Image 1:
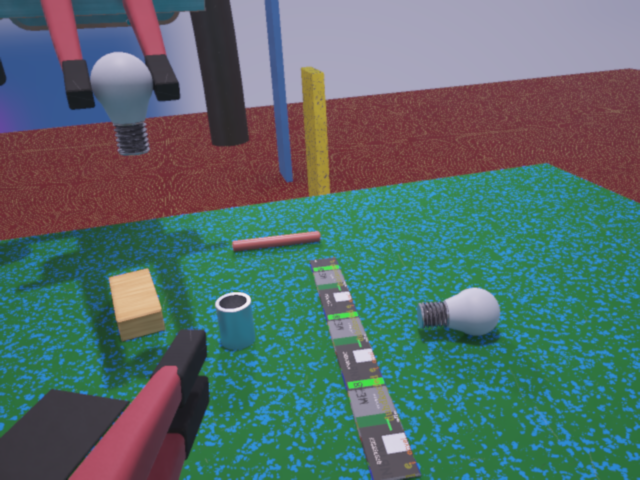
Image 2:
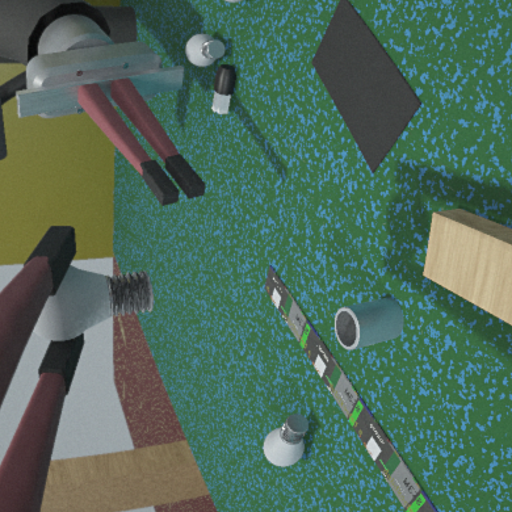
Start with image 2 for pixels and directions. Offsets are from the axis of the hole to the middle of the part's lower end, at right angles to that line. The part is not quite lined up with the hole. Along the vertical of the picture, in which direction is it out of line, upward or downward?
Upward

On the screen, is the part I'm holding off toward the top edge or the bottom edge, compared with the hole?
top

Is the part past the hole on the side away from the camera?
No

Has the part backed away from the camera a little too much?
No
